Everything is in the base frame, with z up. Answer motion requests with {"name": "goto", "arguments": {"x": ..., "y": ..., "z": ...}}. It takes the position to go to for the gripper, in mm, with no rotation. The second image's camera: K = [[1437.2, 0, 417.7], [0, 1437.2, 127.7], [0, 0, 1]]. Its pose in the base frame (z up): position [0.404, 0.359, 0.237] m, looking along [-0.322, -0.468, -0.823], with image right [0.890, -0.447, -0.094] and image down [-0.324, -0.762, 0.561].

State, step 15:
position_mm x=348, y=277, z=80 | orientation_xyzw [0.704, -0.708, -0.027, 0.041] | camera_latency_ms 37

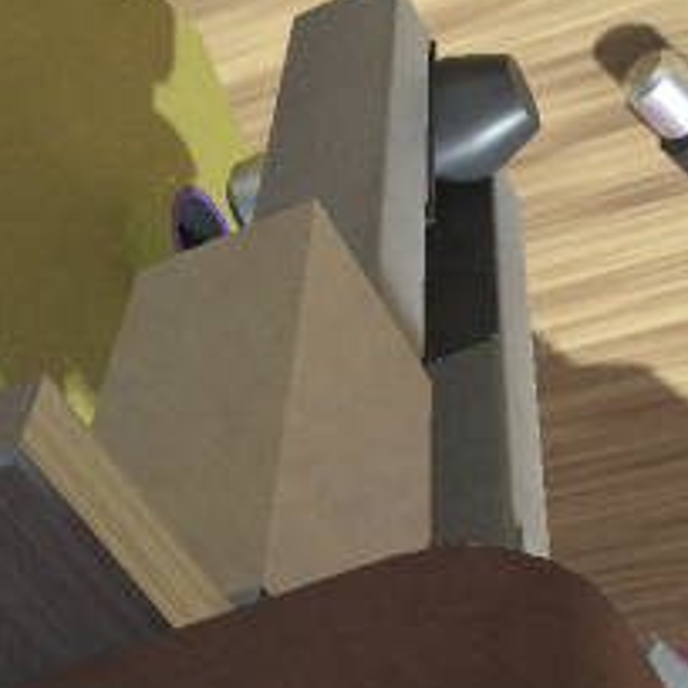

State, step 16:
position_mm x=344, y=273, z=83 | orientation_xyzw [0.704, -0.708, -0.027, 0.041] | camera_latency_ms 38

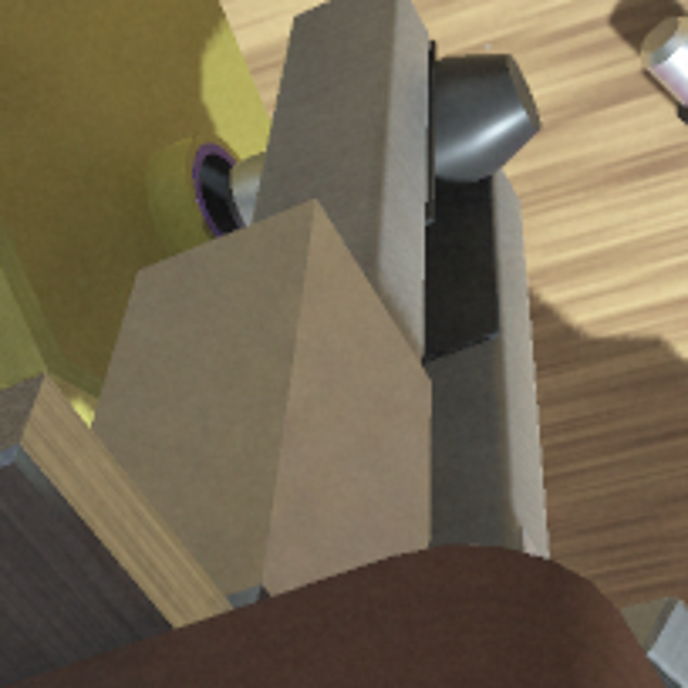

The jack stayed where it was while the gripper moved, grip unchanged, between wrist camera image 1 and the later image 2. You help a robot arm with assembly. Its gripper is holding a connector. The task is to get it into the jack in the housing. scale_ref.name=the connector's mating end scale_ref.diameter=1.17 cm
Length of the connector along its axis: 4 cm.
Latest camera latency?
38 ms
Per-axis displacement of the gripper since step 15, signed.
x=-4, y=-4, z=3
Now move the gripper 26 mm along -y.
{"name": "goto", "arguments": {"x": 344, "y": 247, "z": 83}}
